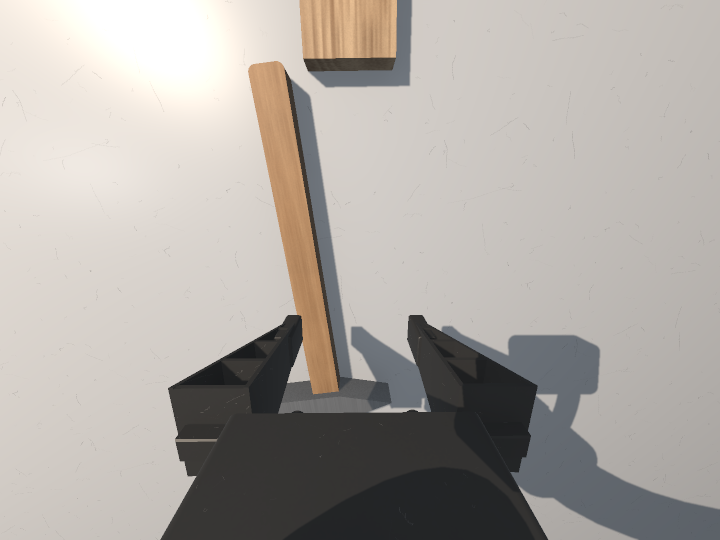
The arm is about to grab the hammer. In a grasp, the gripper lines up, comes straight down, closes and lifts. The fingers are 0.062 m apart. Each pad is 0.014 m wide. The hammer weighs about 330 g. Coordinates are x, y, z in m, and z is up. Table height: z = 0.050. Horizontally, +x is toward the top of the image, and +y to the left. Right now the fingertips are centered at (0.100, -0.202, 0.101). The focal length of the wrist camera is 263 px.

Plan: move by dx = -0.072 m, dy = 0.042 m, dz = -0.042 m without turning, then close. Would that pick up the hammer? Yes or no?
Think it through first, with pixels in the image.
Open fingertips: (266, 384) and (342, 383)
Their height above the table: 0.010 m
Way in: a finger hits the hammer at (342, 403).
Answer: No

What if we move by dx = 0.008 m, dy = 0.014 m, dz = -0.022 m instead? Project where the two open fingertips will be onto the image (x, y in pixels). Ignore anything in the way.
(287, 300) and (381, 300)

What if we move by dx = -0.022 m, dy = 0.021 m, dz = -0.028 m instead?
(281, 337) and (369, 337)

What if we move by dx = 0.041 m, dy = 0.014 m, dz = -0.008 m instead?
(276, 257) and (383, 257)

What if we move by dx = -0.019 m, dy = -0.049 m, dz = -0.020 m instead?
(381, 338) and (471, 338)

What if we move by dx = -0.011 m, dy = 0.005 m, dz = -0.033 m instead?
(305, 319) and (391, 319)

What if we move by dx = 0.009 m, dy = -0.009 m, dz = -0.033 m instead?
(323, 293) and (411, 293)

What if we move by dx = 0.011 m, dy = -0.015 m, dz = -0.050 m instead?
(334, 283) and (415, 283)

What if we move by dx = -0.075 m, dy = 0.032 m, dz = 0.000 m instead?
(259, 431) and (353, 430)
